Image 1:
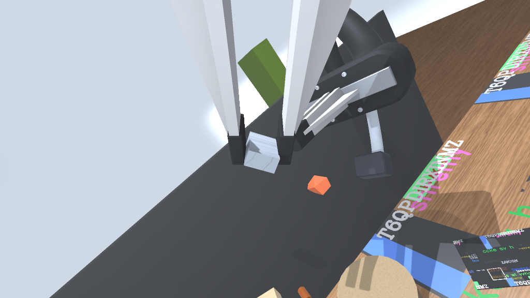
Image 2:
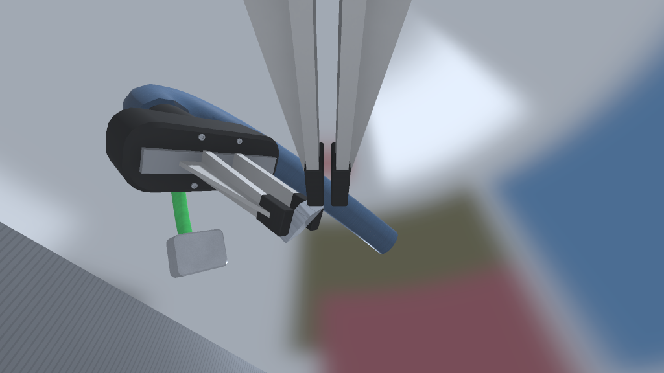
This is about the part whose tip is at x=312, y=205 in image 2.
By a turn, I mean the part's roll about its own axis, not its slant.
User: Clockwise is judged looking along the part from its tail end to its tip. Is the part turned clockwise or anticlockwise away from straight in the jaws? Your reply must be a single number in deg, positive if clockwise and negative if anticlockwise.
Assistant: 18.1
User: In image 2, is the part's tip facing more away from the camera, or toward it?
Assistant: Toward
